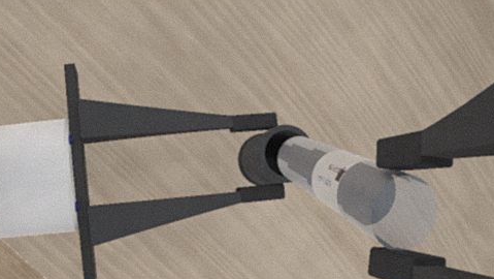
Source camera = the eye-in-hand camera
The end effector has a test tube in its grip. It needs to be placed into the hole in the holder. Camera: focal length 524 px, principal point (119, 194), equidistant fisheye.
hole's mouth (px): (287, 153)
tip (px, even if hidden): (298, 158)
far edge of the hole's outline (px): (308, 148)
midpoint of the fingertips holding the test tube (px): (389, 208)
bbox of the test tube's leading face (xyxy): [279, 138, 317, 178]
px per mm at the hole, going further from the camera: 1.8
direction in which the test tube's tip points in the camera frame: [0.06, -0.20, 0.98]
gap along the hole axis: 0.0211 m
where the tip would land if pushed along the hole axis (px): (287, 161)
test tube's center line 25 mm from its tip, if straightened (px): (314, 155)
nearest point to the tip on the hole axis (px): (298, 150)

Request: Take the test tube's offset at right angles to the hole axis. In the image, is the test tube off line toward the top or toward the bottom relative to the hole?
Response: Toward the bottom

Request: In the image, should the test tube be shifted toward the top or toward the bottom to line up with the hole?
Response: Toward the top

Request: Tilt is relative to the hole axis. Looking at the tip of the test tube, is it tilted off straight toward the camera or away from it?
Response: Away

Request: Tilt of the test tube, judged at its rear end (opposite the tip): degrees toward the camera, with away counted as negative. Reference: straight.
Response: 3°

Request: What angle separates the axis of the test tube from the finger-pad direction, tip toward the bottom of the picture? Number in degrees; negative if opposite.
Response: -11
